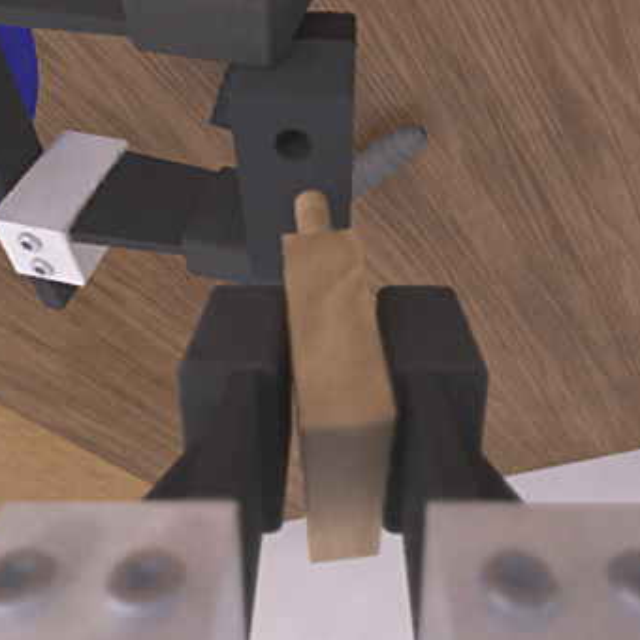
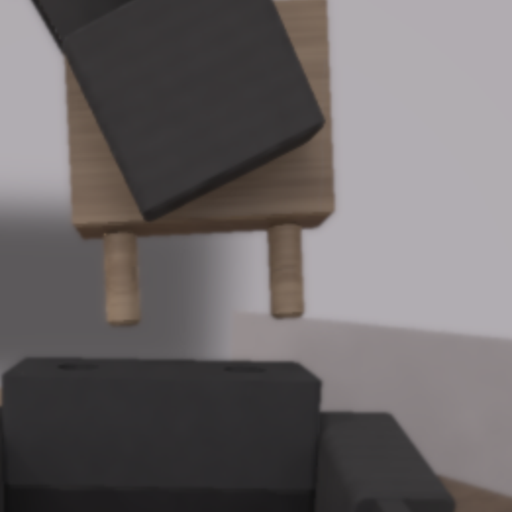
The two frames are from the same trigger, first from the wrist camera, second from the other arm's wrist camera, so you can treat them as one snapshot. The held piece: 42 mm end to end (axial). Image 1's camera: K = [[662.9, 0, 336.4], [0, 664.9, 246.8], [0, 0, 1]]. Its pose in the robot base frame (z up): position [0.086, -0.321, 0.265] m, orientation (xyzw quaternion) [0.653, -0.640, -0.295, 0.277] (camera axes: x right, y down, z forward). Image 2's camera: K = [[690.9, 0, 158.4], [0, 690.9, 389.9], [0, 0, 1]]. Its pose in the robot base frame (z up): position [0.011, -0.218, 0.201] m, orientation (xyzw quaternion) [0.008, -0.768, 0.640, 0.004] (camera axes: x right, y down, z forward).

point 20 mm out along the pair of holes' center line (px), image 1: (285, 297)
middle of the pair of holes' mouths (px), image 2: (161, 368)
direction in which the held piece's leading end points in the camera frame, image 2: [0.05, 1.00, 0.03]
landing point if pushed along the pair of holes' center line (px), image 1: (314, 227)
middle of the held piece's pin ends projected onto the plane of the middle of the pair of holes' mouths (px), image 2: (204, 365)
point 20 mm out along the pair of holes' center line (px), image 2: (164, 219)
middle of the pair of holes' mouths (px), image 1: (296, 200)
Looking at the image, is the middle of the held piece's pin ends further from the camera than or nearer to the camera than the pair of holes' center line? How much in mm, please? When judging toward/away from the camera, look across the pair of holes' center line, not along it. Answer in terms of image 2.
further, 3.1 mm
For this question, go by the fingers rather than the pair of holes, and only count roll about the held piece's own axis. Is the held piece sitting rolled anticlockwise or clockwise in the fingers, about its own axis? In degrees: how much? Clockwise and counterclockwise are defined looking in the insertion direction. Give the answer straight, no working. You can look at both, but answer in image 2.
0°
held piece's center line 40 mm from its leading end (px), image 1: (344, 487)
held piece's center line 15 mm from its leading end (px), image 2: (201, 214)
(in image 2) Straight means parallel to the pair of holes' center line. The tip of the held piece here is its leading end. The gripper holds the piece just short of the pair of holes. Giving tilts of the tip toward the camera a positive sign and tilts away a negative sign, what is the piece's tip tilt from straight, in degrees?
+9°
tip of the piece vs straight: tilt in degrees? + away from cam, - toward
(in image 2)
-9°
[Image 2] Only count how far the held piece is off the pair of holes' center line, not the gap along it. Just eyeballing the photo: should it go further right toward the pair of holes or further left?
It should go further left.
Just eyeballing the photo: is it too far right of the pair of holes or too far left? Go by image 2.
It's too far right.
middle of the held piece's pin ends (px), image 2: (205, 322)
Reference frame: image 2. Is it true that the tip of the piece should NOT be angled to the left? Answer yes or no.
no
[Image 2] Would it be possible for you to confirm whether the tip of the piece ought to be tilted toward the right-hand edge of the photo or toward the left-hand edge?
It ought to be tilted toward the left-hand edge.
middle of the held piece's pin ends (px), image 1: (312, 254)
